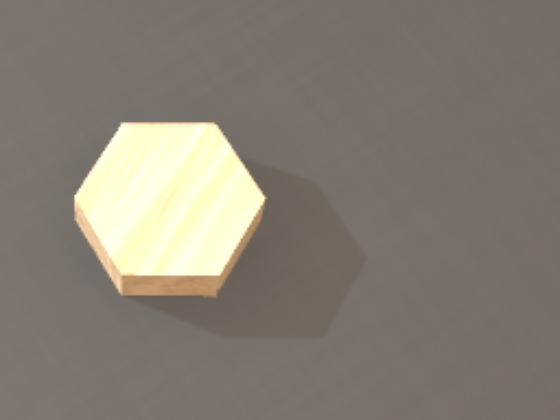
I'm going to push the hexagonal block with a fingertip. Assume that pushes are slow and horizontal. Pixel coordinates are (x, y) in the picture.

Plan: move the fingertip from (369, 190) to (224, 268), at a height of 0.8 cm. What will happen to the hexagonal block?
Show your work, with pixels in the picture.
In the picture, it goes mostly left.
The center of mass is at (168, 209).
The push's line passes below the center of mass.
Pushing left, below the center of mass, turns it clockwise.
Answer: It slides, and turns clockwise by about 20° (seen from above).
